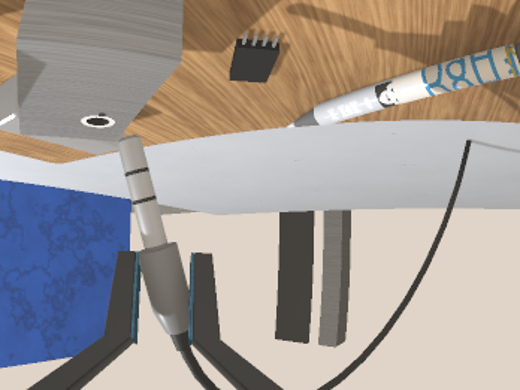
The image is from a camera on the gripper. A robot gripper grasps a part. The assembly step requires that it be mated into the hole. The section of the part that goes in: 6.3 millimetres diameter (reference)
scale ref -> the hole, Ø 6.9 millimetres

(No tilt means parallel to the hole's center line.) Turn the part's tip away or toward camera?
away
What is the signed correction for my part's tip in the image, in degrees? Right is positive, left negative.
17°
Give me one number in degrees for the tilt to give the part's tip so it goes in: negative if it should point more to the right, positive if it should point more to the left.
-17°
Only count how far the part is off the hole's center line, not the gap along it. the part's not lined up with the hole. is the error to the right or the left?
to the right
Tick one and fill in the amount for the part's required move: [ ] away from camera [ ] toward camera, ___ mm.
Away from camera, 13 mm
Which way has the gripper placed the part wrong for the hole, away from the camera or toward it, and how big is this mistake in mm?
Toward the camera, 13 mm.
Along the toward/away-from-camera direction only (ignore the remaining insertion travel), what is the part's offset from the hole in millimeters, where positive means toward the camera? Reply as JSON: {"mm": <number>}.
{"mm": 13}
